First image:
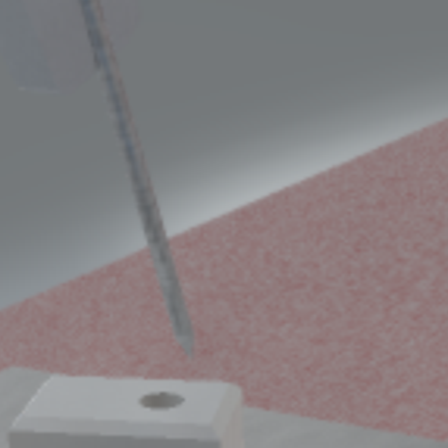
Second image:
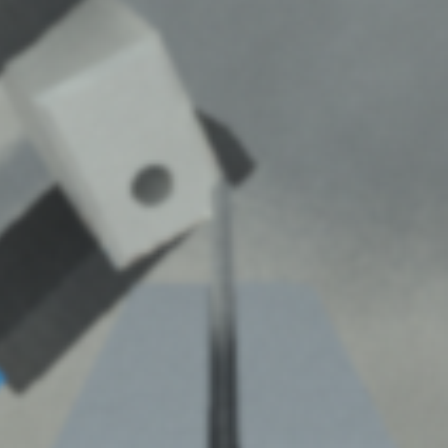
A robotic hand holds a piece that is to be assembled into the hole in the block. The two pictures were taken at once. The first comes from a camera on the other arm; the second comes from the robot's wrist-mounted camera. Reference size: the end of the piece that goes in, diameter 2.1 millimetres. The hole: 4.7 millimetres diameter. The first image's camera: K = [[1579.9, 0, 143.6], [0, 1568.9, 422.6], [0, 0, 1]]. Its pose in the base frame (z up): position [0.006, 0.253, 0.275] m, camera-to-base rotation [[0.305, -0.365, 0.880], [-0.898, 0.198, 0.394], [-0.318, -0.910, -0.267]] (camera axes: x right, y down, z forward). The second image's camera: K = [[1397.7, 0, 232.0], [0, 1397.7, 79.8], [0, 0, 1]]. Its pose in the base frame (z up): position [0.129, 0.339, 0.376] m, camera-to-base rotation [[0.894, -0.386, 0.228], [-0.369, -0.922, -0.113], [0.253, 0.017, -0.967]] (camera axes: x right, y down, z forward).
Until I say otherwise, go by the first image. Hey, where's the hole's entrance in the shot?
(161, 400)
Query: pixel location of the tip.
(191, 357)
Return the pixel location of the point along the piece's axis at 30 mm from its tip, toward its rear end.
(119, 110)
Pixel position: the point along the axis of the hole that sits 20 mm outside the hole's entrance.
(155, 212)
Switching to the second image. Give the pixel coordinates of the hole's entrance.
(152, 186)
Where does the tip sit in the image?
(222, 178)
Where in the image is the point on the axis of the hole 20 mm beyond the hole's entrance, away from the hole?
(218, 264)
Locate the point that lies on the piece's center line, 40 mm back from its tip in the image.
(223, 367)
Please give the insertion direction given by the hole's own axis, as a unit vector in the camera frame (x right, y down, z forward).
[-0.35, -0.29, 0.89]
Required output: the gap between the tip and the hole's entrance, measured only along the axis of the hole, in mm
2 mm
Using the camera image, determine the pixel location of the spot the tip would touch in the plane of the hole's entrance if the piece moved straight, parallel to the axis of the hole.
(214, 170)
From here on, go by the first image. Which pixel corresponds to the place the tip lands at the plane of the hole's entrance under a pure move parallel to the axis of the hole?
(191, 379)
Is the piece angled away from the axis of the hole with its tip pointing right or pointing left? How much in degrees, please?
right, 12°
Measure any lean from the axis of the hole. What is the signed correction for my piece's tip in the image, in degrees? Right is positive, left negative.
-12°
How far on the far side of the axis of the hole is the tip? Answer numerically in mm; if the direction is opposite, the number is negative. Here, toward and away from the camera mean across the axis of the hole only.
+6
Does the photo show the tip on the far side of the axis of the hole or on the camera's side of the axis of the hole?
far side
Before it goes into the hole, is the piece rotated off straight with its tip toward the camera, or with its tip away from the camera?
It's rotated with its tip away from the camera.
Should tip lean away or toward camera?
toward
